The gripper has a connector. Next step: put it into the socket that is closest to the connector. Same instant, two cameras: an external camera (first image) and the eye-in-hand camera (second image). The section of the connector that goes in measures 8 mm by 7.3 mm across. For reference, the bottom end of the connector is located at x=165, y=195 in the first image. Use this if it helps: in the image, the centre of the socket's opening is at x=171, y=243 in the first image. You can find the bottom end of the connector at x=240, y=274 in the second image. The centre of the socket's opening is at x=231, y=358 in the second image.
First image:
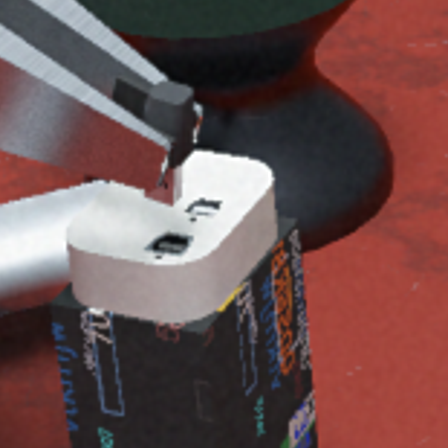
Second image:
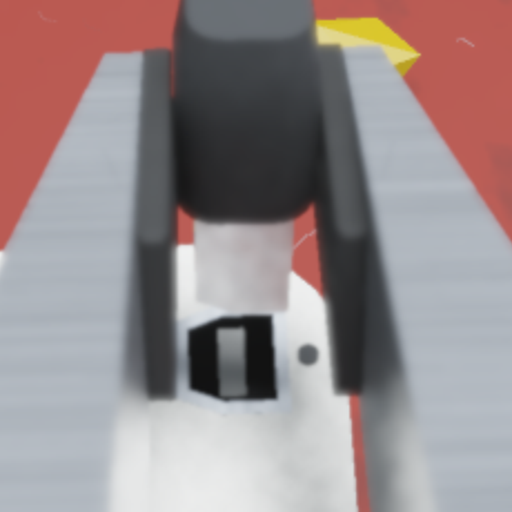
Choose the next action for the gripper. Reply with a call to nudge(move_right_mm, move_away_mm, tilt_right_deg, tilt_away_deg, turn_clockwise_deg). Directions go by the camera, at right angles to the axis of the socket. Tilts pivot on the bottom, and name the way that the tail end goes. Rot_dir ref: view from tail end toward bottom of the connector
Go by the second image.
nudge(-0.8, -0.4, -2, -11, 0)
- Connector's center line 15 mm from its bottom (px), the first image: x=168, y=143
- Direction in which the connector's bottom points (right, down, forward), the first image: [-0.04, 0.84, 0.54]
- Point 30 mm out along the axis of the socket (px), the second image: x=227, y=173
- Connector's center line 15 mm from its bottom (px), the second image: x=243, y=144
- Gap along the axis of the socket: 14.2 mm
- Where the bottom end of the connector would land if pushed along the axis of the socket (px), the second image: x=240, y=354
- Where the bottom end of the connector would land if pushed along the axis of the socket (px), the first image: x=171, y=245

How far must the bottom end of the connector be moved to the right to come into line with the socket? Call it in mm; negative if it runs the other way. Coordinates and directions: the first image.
0.1
